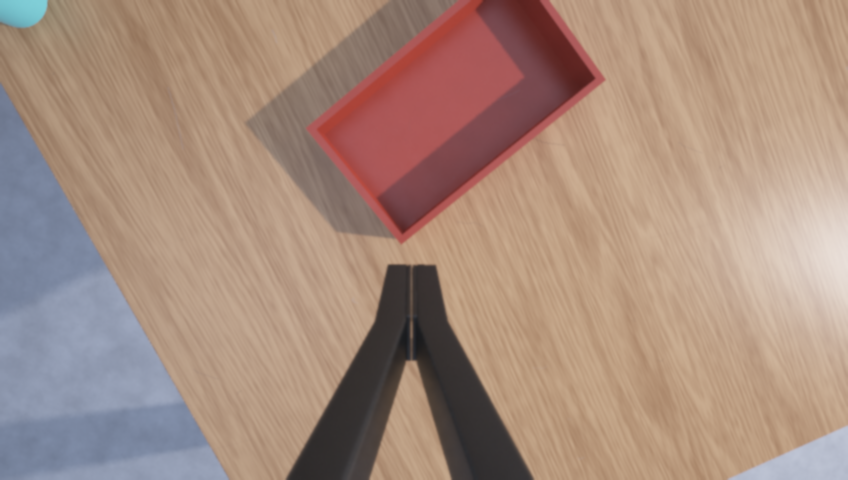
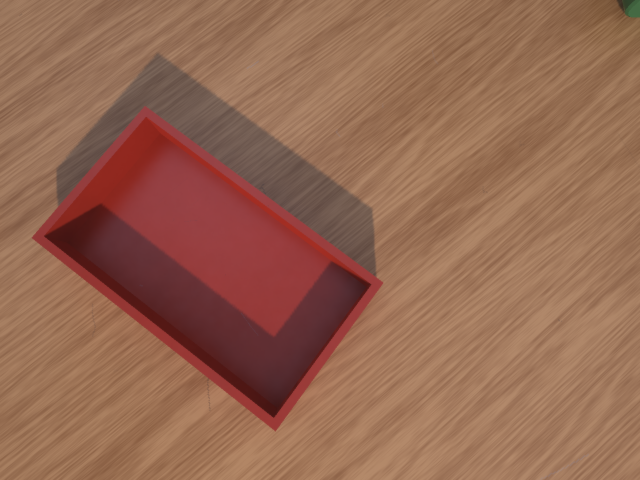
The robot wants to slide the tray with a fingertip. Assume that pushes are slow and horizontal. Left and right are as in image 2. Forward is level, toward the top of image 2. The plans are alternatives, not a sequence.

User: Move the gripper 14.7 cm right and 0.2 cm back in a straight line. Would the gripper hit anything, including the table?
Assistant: No.

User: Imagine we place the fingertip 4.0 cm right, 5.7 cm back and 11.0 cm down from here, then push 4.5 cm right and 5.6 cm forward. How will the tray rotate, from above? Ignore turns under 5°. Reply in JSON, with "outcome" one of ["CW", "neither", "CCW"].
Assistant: {"outcome": "neither"}

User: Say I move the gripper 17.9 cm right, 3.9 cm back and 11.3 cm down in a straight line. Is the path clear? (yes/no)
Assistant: no

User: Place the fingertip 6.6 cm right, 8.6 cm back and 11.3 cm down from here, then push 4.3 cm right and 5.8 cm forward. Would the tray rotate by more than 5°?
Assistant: Yes

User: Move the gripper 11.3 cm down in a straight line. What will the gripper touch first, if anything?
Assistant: The tray

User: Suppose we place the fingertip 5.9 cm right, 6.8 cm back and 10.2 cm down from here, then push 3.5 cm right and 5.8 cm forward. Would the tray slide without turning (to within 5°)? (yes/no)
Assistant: no

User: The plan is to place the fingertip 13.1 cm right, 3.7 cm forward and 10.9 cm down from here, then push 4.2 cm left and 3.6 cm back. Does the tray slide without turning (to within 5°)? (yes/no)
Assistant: yes

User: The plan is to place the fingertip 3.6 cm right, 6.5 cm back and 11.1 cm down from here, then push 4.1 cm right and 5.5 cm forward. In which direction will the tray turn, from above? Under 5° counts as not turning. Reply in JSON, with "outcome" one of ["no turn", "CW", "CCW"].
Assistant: {"outcome": "no turn"}

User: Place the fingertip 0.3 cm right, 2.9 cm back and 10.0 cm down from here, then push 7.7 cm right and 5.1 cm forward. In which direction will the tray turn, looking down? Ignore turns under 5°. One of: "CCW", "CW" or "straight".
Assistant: CW

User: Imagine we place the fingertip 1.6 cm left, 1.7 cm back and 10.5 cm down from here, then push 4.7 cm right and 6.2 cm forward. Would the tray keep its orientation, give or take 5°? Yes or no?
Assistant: No

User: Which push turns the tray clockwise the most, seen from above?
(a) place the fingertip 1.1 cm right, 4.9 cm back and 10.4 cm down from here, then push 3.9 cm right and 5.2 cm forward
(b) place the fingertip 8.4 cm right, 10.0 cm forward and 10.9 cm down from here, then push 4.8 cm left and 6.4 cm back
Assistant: (a)

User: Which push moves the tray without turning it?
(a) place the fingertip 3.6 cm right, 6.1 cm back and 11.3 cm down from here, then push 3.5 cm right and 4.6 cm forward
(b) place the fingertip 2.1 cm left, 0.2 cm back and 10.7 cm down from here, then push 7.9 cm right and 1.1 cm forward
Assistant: (a)

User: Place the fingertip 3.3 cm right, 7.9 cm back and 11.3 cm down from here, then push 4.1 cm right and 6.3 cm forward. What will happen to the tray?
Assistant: It slides along with almost no turn.
